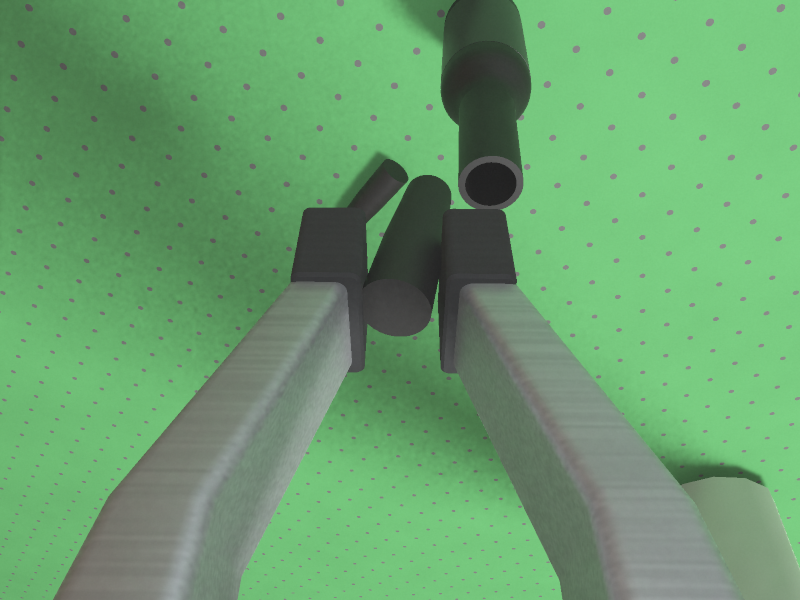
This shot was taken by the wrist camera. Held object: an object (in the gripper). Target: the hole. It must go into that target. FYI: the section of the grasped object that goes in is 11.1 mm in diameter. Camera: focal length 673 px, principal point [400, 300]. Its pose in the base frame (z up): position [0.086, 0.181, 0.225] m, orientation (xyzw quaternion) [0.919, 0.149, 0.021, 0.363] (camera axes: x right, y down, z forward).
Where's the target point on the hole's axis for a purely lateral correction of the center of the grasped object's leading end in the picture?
[493, 239]
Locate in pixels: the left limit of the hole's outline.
[465, 184]
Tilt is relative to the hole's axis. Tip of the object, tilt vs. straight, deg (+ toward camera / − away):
-3°
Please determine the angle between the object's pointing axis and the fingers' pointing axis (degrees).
11°
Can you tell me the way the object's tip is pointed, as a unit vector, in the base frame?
[0.13, -0.01, -0.99]
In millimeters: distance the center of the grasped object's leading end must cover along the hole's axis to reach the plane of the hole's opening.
20.3 mm
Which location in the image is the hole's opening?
[490, 184]
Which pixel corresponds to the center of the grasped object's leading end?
[428, 195]
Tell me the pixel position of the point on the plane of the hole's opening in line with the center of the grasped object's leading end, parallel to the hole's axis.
[432, 142]
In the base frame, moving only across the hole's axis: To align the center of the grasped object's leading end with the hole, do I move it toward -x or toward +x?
+x
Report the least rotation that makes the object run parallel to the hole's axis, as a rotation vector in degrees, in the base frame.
[1, 7, 0]
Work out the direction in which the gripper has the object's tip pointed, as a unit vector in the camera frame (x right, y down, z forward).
[0.19, -0.63, 0.75]
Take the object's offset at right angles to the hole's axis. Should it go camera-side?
No.
